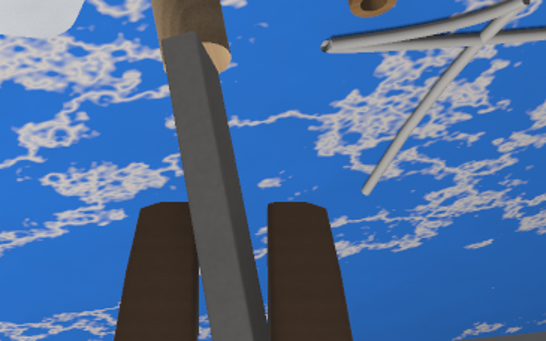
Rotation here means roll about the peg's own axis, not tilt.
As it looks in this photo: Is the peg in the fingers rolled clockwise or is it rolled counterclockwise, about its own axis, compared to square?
counterclockwise

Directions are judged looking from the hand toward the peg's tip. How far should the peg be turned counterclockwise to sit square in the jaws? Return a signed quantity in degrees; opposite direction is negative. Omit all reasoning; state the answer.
-14

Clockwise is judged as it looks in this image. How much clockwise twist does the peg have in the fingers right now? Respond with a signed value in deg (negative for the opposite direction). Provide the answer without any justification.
-14

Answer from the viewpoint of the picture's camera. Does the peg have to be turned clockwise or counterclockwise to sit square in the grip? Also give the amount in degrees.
14 deg clockwise
